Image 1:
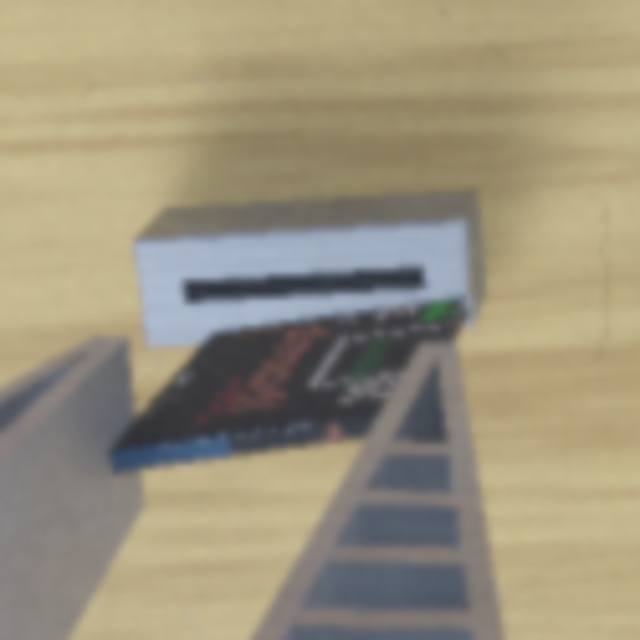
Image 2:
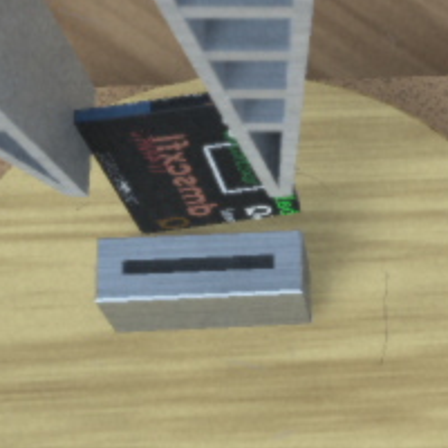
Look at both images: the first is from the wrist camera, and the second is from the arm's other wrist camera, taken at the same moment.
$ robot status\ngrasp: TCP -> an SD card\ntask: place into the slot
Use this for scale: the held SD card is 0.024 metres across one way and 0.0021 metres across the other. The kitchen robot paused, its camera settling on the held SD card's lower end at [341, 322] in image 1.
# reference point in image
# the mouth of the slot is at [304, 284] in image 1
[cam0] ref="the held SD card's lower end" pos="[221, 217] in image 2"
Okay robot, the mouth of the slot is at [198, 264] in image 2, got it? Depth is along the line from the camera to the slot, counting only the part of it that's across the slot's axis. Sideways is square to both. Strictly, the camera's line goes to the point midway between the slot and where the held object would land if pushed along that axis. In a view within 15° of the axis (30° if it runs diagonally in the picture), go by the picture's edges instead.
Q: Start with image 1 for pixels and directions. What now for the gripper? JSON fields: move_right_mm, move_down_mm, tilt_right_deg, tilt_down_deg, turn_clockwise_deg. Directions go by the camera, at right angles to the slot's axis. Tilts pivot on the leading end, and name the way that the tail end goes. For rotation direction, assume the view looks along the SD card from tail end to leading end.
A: {"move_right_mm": -6.3, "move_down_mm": 0.6, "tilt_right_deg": 2, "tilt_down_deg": 0, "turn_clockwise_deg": 5}
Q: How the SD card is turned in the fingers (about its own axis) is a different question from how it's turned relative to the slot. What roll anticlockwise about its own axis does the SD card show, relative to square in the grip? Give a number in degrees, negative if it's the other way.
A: 9
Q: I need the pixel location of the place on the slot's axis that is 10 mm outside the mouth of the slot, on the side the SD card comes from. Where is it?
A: [285, 313]
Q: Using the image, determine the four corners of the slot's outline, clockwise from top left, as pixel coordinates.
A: [180, 279], [424, 265], [427, 289], [184, 304]
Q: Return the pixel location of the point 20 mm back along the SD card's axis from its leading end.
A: [292, 392]
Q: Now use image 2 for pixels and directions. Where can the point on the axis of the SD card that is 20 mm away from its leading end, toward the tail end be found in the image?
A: [190, 151]
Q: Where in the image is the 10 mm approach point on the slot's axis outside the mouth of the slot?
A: [186, 237]
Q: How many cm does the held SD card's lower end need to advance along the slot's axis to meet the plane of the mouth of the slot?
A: 1.6 cm
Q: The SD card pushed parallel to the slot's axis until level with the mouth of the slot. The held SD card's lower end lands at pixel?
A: [237, 261]
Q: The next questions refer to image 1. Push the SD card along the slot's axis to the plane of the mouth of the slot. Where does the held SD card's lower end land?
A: [366, 278]
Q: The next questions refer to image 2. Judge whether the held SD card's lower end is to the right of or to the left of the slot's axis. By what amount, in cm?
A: 0.6 cm right
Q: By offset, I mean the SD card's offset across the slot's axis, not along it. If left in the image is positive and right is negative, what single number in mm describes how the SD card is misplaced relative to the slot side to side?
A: -6 mm
